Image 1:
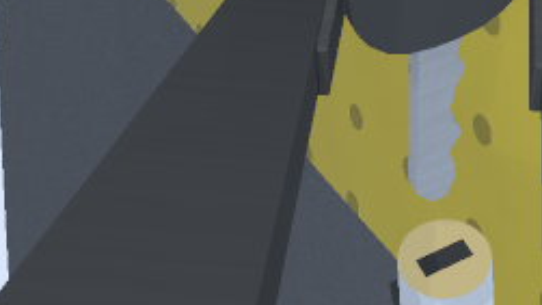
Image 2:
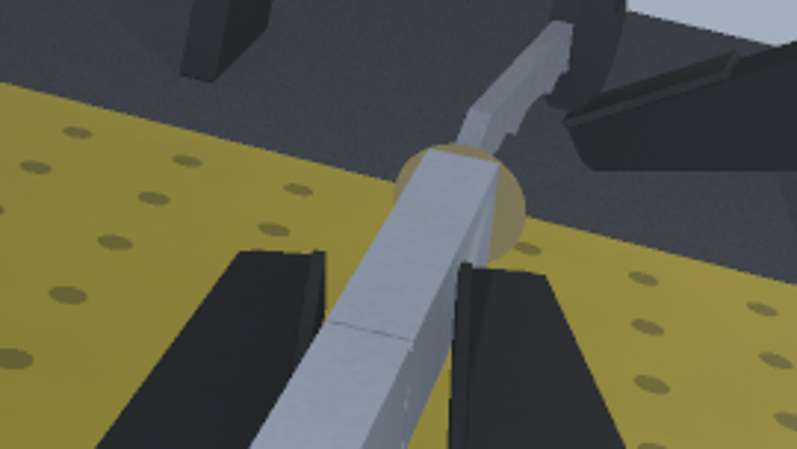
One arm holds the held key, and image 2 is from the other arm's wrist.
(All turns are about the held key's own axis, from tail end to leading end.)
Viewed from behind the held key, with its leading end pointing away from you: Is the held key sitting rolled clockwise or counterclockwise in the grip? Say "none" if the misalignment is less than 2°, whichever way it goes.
Counterclockwise
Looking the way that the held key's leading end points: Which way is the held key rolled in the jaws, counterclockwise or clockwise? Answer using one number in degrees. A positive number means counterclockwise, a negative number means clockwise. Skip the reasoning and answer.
+31
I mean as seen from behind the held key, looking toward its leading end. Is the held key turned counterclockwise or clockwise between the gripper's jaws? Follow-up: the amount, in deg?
Counterclockwise, 31°
